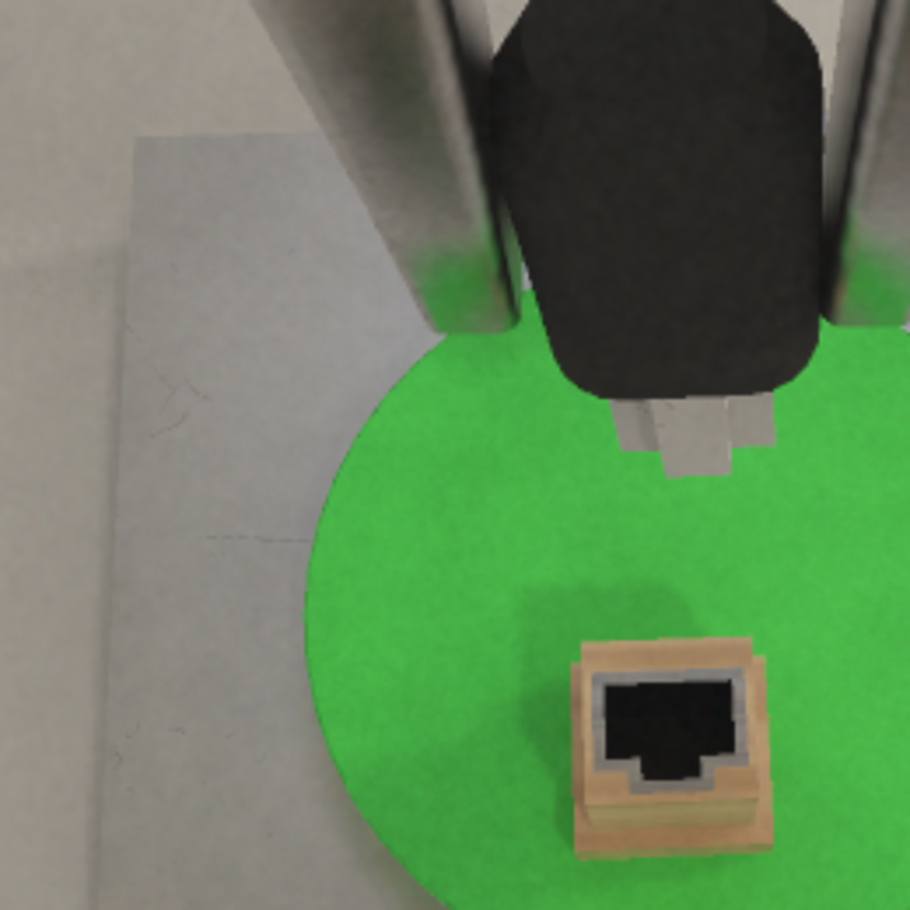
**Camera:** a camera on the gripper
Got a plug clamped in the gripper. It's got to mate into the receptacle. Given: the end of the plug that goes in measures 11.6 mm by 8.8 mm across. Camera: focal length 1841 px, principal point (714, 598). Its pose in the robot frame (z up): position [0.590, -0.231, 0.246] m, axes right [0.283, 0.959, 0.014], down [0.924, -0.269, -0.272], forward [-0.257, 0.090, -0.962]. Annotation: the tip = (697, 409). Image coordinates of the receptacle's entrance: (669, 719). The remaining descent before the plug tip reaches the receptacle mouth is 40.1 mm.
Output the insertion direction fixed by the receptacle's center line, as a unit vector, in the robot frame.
[0.00, 0.00, -1.00]
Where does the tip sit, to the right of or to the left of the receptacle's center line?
Right
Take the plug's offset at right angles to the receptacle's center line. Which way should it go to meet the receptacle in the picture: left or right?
Left
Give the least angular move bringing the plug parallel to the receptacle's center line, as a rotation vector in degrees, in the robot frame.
[-3, 3, 0]
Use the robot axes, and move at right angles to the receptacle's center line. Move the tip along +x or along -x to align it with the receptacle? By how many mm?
14.1 mm +x
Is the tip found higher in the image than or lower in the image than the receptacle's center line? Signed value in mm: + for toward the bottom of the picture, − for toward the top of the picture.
-15.5
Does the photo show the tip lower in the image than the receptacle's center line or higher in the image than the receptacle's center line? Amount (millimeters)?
15.5 mm higher
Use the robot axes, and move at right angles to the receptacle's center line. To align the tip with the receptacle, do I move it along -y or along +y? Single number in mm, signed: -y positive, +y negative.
6.7
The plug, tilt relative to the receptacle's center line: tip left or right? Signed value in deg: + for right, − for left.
3.5
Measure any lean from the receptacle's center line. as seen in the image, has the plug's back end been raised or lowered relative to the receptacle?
it's been raised.
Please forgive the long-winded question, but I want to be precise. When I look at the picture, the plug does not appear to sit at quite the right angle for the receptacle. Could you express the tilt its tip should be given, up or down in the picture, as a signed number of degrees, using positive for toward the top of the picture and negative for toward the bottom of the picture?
+1.9°
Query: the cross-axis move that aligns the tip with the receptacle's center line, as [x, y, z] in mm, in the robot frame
[14.1, -6.7, 0.0]
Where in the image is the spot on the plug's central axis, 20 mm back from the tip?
(680, 287)
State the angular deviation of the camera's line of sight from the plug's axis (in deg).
23.8
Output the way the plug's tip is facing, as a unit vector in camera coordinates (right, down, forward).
[0.05, 0.30, 0.95]
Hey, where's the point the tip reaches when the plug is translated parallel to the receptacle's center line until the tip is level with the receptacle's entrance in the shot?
(695, 563)
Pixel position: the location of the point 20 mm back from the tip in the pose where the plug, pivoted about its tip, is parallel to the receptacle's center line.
(698, 296)
